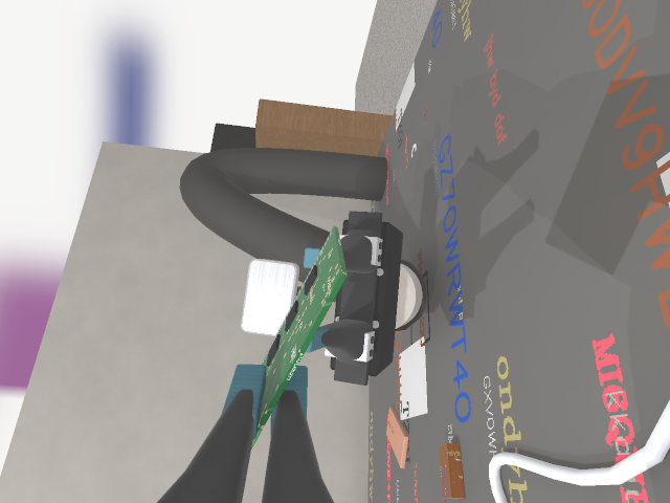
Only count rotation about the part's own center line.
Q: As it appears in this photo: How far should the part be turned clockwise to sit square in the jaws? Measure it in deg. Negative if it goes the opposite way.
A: -25
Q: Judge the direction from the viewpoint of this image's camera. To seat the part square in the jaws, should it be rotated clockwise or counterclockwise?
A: counterclockwise
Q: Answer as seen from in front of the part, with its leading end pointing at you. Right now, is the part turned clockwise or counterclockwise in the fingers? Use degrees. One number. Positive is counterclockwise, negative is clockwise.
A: 25
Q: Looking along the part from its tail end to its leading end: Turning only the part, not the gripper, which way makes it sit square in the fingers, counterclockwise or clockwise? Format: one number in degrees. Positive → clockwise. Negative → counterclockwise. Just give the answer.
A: -25
